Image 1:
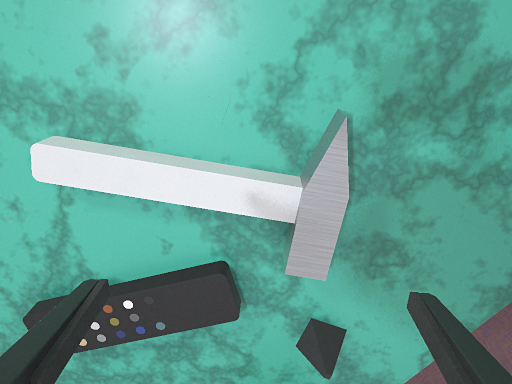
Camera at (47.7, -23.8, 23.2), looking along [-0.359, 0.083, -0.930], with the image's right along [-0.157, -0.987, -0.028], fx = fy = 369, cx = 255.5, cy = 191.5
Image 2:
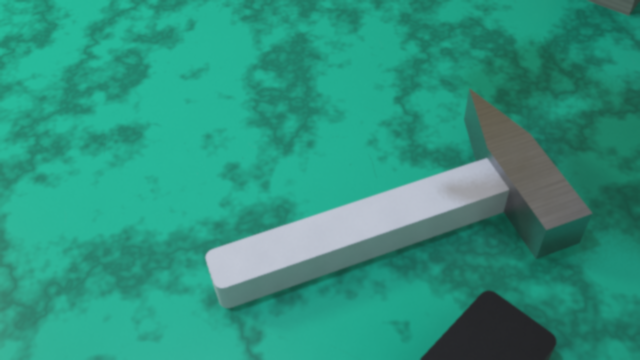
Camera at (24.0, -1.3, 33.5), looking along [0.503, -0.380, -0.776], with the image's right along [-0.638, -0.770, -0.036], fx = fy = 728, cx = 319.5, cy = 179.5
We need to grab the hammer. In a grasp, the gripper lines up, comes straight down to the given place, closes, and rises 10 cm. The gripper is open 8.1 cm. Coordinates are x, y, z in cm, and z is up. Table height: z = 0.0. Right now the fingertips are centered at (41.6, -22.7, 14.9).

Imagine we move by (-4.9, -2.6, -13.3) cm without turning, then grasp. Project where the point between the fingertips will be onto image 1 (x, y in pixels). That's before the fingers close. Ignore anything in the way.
(313, 223)

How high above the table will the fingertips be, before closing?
1.6 cm

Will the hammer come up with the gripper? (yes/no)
yes

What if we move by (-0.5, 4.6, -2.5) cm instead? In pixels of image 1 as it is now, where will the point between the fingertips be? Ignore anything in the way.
(131, 273)

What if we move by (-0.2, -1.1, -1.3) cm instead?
(295, 267)

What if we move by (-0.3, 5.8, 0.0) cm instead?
(61, 323)

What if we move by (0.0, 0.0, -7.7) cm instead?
(261, 190)
